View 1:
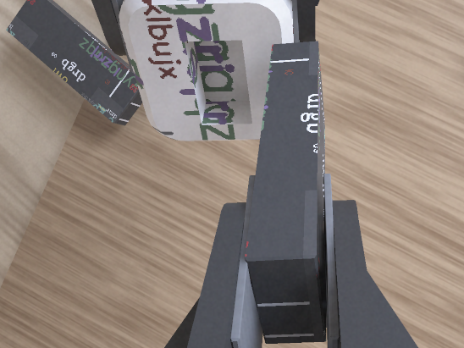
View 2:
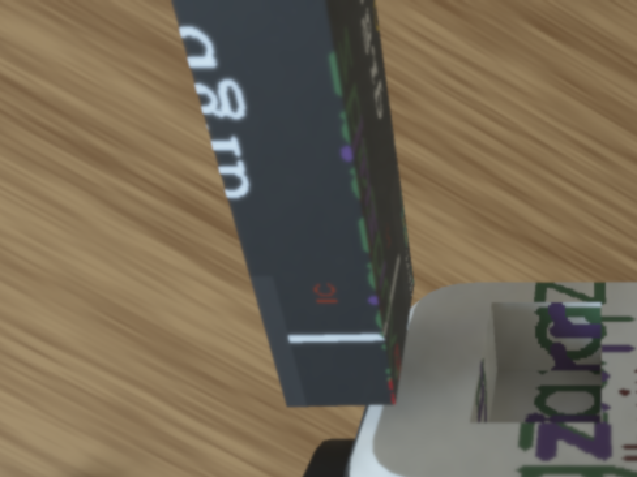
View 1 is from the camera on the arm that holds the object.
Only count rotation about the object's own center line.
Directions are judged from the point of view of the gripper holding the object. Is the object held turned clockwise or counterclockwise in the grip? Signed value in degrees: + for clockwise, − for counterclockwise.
-3
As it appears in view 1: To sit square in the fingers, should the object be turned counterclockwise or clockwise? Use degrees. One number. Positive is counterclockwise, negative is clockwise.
-3
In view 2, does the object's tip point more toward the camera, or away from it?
away
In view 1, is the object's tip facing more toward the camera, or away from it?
away
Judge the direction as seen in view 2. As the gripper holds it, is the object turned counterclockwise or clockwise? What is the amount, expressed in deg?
counterclockwise, 3°
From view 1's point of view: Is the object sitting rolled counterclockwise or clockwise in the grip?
counterclockwise
